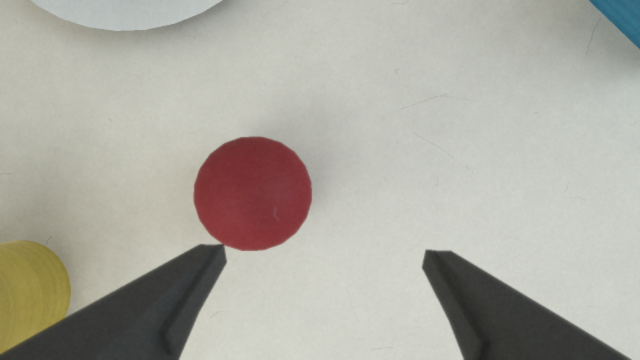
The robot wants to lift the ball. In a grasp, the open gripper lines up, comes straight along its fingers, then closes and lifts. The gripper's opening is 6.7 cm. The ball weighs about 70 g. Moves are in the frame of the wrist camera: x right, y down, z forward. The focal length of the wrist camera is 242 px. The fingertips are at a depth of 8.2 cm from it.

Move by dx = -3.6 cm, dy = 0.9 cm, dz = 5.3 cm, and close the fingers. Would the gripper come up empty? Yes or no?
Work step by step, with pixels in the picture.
Open fingertips: [197, 240] and [316, 243]
Their height above the table: 2.5 cm
Way in: clear.
The fingers overlap it by 1.3 cm from their tips.
They meet a corner or a slope.
That's too steep for friction to hold.
Answer: Yes

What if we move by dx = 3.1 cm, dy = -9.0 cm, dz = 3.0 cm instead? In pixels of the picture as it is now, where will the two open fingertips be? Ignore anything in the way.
[317, 41] and [462, 42]
